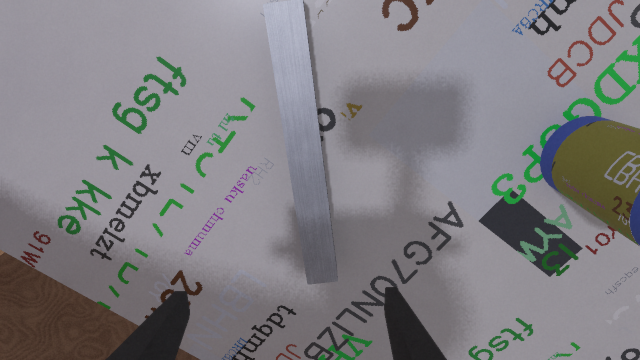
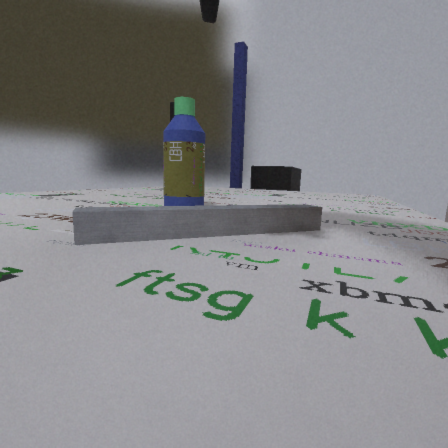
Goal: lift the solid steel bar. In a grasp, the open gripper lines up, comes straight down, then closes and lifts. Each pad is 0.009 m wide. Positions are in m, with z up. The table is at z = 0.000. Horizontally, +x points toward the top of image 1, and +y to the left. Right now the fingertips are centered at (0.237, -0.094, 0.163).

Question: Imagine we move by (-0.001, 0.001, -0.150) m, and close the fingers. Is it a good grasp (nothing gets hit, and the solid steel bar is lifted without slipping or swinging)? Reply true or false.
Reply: true

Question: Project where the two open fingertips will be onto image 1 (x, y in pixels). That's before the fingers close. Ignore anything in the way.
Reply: (254, 160) and (347, 158)

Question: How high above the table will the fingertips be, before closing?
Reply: 0.013 m

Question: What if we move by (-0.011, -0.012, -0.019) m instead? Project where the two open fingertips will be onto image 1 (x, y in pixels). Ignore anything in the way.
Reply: (239, 293) and (406, 290)

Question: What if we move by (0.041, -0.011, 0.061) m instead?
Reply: (102, 343) and (557, 334)

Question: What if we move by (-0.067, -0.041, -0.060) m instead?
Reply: (318, 334) and (437, 332)
